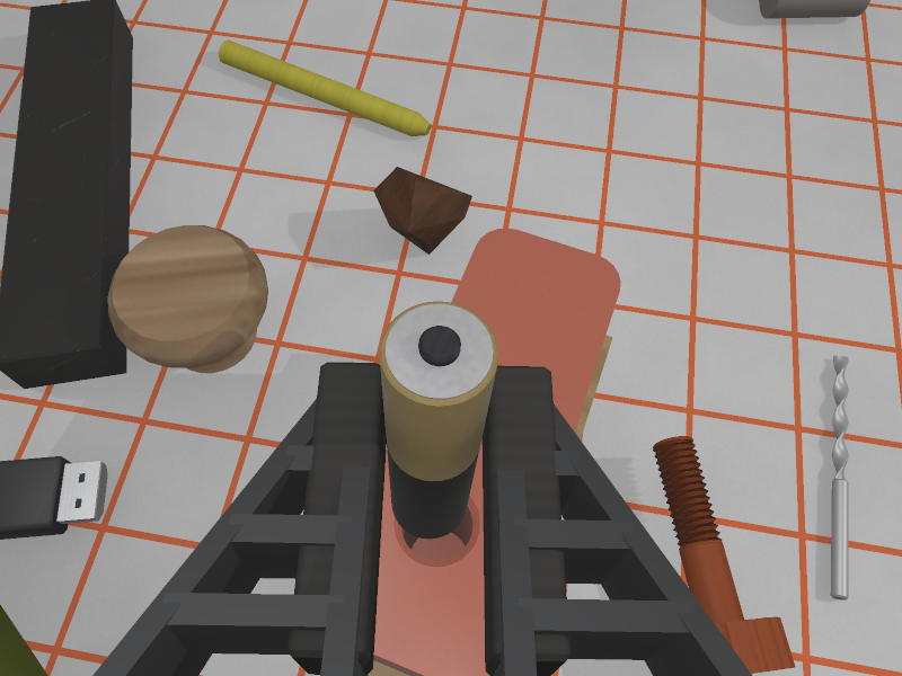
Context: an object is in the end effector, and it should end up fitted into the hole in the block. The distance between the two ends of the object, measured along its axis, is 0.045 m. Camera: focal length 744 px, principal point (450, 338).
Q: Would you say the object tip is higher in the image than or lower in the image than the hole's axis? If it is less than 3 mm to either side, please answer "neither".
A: neither
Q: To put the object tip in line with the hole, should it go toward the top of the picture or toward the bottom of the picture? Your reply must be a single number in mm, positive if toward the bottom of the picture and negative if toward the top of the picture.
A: 0.1
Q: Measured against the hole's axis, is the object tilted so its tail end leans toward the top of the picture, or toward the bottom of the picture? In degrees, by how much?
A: 3° up
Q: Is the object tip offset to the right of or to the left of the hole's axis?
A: left
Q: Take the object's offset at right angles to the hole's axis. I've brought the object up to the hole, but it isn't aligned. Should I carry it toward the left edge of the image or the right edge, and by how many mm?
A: The right edge, 0.9 mm
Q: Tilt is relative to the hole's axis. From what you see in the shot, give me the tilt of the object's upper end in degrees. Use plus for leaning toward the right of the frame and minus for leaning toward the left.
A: 2°
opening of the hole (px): (437, 522)
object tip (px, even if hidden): (429, 502)
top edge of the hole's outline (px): (437, 487)
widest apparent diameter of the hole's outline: 73 px
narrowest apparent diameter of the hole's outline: 72 px
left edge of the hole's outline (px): (400, 522)
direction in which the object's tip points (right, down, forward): [-0.05, 0.50, 0.87]
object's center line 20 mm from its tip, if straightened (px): (426, 458)
